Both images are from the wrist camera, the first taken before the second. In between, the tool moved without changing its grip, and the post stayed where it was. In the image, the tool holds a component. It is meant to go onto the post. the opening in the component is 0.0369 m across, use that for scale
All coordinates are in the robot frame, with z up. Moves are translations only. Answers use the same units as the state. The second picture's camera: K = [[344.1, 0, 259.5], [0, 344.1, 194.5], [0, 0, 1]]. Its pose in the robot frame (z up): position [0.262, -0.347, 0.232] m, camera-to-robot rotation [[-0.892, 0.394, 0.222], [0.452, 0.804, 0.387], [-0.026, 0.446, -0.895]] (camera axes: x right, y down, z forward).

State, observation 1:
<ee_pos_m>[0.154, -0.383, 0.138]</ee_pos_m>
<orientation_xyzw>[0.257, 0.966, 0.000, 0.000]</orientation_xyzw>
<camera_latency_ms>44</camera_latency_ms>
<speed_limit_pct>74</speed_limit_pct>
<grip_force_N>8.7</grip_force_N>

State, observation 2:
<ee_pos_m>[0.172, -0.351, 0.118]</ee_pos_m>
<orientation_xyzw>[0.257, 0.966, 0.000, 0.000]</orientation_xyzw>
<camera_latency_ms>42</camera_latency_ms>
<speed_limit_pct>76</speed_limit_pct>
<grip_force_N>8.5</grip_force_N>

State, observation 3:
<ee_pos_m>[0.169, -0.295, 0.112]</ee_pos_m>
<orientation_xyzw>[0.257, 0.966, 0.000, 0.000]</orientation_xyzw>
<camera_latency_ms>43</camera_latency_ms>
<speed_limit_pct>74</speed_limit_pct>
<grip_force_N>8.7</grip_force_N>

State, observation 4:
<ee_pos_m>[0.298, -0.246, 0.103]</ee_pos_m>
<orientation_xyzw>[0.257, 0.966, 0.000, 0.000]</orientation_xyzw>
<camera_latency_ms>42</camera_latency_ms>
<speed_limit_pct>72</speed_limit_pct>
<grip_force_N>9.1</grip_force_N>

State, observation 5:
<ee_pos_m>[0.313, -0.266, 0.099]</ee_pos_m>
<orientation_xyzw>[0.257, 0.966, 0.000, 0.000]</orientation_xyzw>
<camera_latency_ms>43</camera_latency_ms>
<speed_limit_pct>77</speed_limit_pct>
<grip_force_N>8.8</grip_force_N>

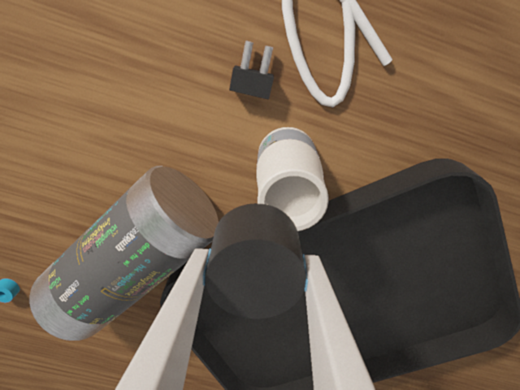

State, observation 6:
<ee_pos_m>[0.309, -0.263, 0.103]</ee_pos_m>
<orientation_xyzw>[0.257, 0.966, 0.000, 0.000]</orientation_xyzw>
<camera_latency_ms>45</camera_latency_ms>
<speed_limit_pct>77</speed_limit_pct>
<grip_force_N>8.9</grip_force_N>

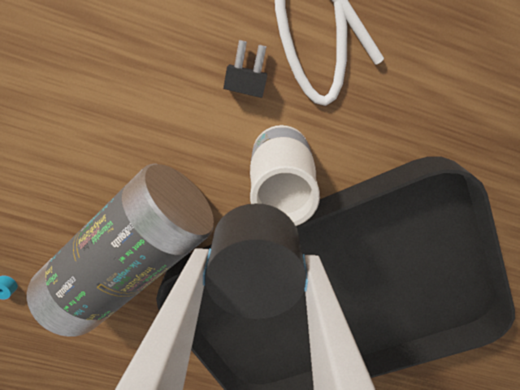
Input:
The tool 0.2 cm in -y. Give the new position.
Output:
[0.309, -0.265, 0.103]

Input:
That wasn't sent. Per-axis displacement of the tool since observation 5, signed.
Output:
[-0.004, 0.003, 0.004]
